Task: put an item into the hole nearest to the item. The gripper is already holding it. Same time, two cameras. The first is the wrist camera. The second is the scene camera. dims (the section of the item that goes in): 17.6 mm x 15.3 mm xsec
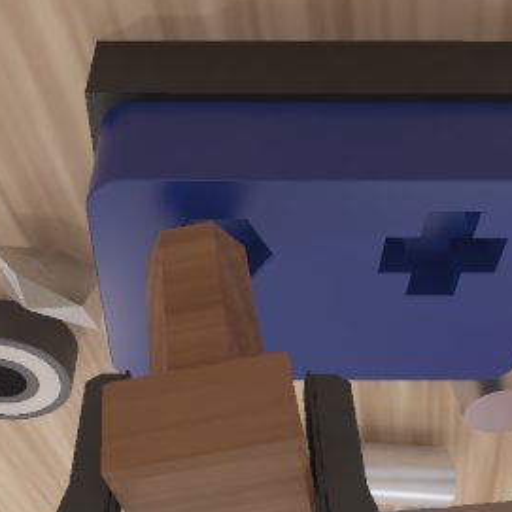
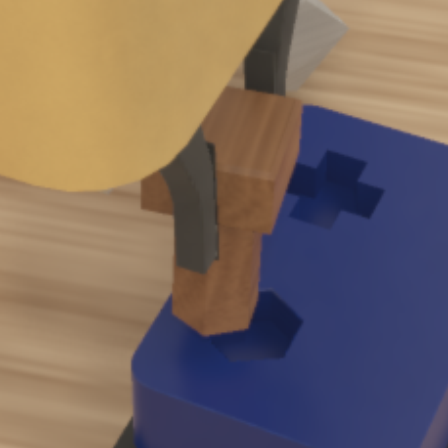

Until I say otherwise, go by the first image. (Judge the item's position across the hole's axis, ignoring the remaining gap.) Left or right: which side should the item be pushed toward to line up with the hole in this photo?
right

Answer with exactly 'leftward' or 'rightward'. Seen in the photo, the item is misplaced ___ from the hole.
leftward

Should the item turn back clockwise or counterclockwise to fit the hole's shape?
clockwise

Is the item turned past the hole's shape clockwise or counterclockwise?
counterclockwise

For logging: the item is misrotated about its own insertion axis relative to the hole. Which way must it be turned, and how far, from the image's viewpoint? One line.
clockwise 10 degrees

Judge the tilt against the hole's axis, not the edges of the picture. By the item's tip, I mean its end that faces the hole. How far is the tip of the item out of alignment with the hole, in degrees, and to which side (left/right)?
6 degrees, left

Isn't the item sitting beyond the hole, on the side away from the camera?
No
